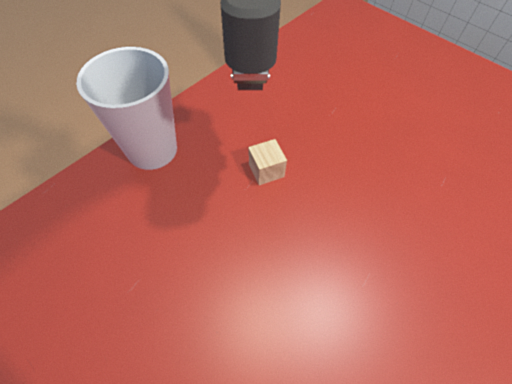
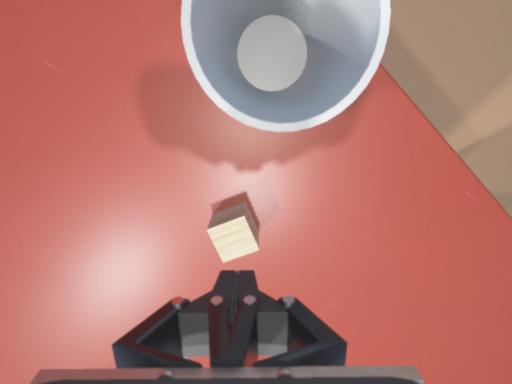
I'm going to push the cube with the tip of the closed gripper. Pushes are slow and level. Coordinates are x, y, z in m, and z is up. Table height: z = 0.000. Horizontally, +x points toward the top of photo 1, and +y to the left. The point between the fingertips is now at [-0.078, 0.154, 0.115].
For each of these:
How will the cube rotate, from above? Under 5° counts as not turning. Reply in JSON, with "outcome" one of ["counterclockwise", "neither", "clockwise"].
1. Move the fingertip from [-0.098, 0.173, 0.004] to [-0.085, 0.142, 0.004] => {"outcome": "clockwise"}
